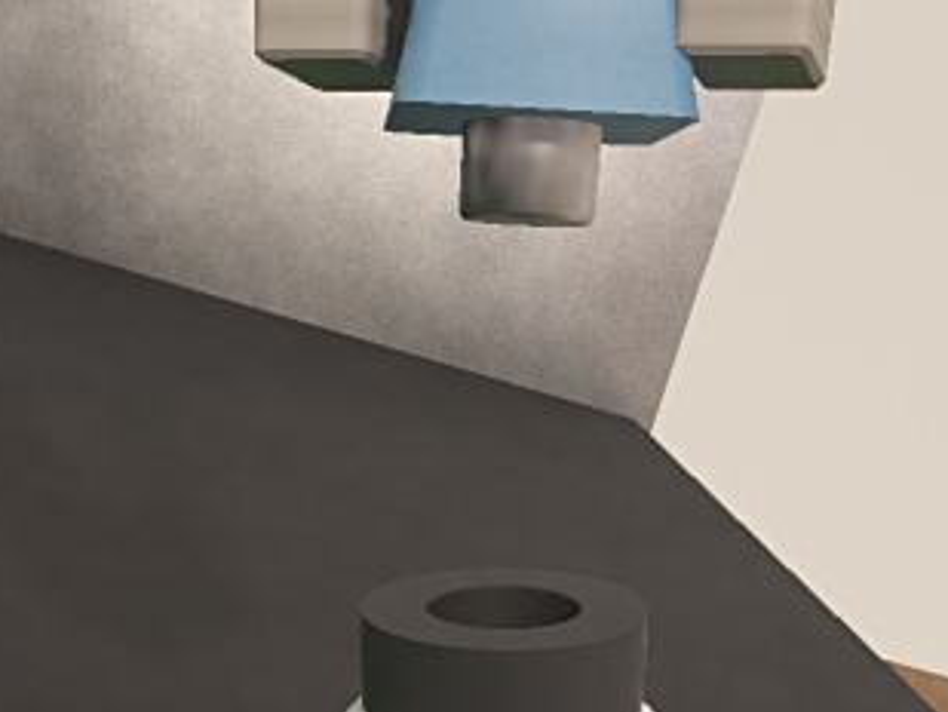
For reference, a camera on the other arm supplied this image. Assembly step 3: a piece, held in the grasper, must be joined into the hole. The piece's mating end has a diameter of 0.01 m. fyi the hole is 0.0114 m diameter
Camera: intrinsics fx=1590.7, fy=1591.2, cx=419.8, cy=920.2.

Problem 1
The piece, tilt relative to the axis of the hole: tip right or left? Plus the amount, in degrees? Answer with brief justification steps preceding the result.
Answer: Tip at (526,222)
10 mm back along its center line: (535,67)
If it were straight, that would be at (530,65)
The difference has a component of 5.3 px right
At about 14.29 px/mm, that's 5.3 / 14.29 = 0.4 mm
Its rear end leans asin(0.4 / 10) = 2° that way, so its tip points left
=> 2° left
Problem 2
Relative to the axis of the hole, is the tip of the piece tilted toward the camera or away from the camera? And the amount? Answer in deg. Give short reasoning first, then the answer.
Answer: If it were straight, the piece would be seen about 86° from end-on
It's seen about 93° from end-on
Its rear end leans 93 - 86 = 7° away from the camera, so its tip points toward the camera
=> 7° toward
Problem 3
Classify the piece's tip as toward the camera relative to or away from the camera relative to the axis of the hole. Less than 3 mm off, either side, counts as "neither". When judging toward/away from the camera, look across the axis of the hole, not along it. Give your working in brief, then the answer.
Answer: Tip at (526,222), hole at (503,606)
Gap along the axis ≈ 25.4 mm
Pushed straight in, it lands at (517,568)
Its miss has a component of 37.9 px away from the camera
Scale that way ≈ 3.53 px/mm
Offset = 37.9 / 3.53 = 10.7 mm
=> Away
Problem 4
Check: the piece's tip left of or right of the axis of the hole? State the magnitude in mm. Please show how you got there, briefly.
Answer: Tip at (526,222), hole at (503,606)
Gap along the axis ≈ 25.4 mm
Pushed straight in, it lands at (517,568)
Its miss has a component of 12.3 px right
Scale that way ≈ 13.0 px/mm
Offset = 12.3 / 13.0 = 0.9 mm
=> 0.9 mm right
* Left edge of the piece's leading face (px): (461,219)
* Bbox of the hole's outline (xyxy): [427, 585, 580, 628]
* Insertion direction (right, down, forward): [0.00, 0.89, 0.46]
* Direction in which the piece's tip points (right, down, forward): [-0.04, 0.94, 0.35]
